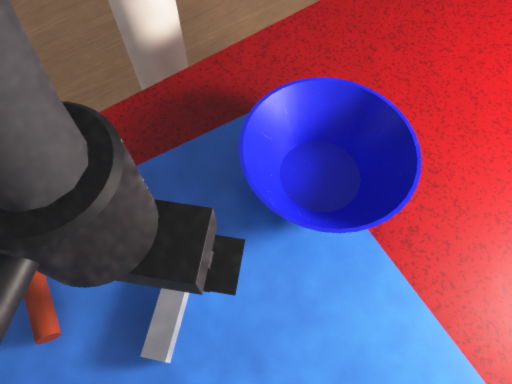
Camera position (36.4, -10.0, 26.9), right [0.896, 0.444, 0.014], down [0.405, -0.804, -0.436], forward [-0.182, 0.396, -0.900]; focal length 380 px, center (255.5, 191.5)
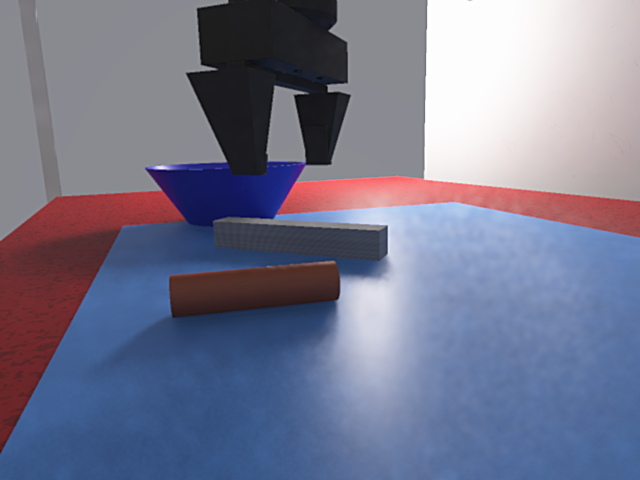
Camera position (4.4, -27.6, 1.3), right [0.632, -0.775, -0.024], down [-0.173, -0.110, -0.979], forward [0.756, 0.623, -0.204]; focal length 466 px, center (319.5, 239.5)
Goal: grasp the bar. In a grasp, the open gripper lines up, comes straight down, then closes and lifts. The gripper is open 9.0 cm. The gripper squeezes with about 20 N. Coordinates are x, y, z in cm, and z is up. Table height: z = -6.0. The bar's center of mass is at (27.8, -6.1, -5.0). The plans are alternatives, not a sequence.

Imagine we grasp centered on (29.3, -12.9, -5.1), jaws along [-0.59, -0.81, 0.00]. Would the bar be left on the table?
Yes.

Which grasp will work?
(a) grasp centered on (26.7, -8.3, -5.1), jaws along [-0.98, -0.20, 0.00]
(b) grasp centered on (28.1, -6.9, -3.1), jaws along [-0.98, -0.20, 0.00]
(a)

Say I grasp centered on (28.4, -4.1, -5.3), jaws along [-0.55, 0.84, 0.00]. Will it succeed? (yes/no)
no

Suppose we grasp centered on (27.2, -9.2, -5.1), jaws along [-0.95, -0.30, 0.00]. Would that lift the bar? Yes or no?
Yes

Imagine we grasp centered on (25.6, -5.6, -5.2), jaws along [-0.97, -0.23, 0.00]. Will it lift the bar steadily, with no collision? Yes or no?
Yes

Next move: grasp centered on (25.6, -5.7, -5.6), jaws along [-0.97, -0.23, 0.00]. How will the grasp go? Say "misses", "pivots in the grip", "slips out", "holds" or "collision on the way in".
holds

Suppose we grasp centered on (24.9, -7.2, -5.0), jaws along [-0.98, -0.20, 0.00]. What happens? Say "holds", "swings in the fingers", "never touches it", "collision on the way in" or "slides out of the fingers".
holds
